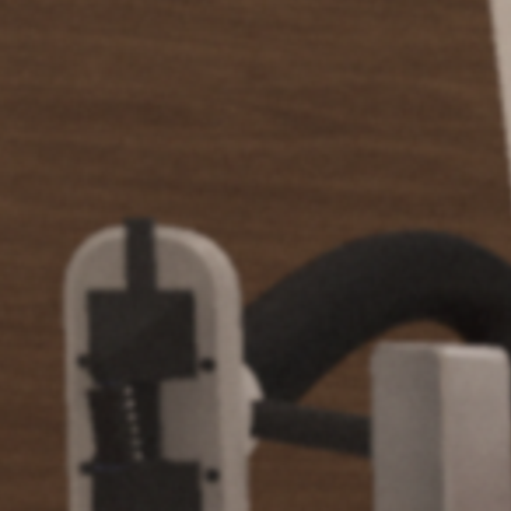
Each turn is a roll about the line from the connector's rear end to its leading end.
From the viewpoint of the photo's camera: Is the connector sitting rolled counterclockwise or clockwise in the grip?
counterclockwise
